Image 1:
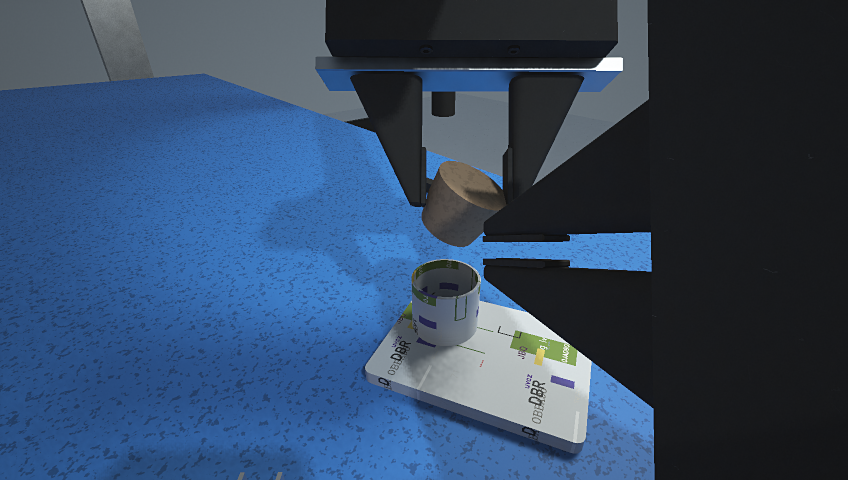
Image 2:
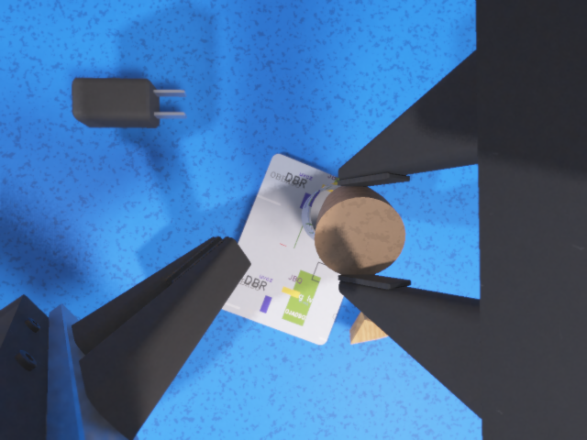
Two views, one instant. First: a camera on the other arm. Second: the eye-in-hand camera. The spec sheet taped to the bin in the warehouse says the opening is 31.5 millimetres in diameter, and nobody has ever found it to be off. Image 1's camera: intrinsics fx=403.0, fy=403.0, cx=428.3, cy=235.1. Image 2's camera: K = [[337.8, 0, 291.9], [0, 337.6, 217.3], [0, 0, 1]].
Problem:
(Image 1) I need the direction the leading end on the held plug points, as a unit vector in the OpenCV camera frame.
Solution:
[-0.43, 0.71, 0.55]
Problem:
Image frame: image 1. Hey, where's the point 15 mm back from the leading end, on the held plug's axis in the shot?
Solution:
[463, 201]
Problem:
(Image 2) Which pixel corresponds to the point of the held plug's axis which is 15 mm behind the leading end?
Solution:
[356, 228]
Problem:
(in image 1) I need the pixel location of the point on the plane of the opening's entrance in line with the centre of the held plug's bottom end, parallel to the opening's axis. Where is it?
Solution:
[446, 279]
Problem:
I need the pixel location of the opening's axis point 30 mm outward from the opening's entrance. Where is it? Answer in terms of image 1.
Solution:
[447, 223]
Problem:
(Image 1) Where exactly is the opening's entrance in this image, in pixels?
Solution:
[446, 277]
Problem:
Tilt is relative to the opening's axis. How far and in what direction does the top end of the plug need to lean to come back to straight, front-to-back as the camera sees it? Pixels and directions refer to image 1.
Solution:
7° away from the camera
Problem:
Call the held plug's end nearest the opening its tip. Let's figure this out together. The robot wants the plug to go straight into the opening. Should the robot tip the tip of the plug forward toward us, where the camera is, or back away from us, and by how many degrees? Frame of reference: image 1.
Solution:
Forward toward us, 7 degrees.
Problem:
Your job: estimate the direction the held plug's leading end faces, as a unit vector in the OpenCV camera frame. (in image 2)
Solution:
[0.05, -0.41, 0.91]
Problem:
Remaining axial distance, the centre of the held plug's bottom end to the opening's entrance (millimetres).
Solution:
29.5 mm
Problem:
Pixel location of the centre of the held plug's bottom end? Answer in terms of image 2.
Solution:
[352, 212]
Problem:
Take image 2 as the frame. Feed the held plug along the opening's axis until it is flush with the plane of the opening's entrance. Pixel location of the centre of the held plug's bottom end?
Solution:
[337, 215]
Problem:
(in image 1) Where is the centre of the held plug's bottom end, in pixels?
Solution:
[447, 226]
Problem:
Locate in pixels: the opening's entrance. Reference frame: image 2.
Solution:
[340, 215]
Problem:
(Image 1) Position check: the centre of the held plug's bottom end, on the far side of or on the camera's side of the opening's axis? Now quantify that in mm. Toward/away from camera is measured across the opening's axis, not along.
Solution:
2.0 mm to the camera's side
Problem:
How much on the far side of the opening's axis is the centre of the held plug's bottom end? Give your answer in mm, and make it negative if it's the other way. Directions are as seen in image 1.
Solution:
-2.0
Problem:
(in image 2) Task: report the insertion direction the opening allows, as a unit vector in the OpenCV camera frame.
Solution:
[-0.09, 0.03, 1.00]
